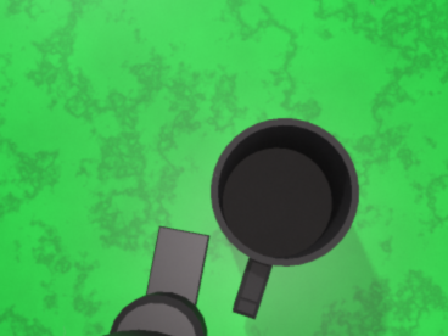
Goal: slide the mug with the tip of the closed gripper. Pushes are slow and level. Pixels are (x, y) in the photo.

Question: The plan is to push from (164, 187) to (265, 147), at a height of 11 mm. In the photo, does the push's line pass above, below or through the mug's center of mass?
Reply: Above it

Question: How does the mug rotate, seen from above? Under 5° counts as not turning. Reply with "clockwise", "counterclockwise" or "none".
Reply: clockwise
